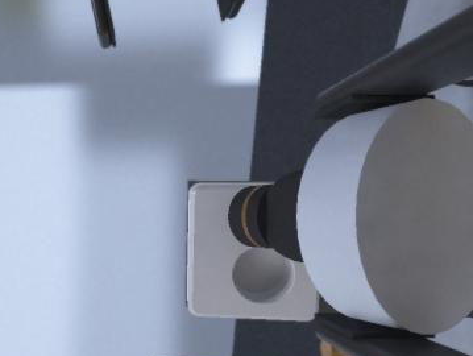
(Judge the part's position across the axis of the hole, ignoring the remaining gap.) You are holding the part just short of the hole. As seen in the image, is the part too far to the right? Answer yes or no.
No

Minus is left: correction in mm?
7.0 mm

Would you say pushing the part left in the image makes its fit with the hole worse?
Yes

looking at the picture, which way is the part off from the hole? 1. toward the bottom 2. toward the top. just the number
2

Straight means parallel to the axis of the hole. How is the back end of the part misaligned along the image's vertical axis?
Tilted up

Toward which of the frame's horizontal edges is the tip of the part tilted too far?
Toward the bottom edge

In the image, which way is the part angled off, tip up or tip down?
Tip down

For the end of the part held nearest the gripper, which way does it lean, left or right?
right

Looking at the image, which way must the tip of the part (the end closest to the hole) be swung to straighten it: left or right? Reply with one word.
right

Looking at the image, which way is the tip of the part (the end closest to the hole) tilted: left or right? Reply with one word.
left
